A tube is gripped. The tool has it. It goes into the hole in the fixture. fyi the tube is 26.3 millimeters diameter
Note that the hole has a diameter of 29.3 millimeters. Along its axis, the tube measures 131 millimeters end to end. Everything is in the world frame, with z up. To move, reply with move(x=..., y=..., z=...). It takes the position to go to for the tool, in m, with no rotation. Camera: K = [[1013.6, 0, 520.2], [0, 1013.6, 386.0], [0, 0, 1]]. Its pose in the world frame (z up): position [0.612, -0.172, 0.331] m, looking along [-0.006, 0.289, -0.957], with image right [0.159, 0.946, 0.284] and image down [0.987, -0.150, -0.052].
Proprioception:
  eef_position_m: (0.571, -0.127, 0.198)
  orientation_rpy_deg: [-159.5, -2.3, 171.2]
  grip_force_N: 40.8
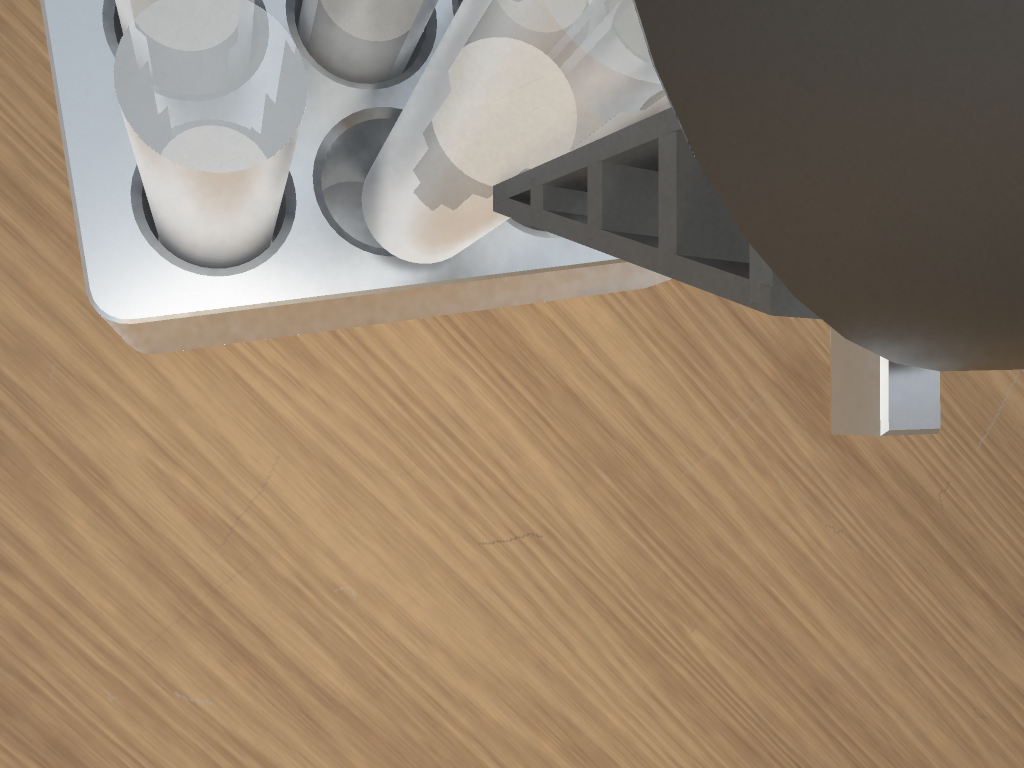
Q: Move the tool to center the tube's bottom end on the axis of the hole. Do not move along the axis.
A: move(x=0.564, y=-0.132, z=0.198)
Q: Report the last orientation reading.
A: [-159.5, -2.3, 171.2]
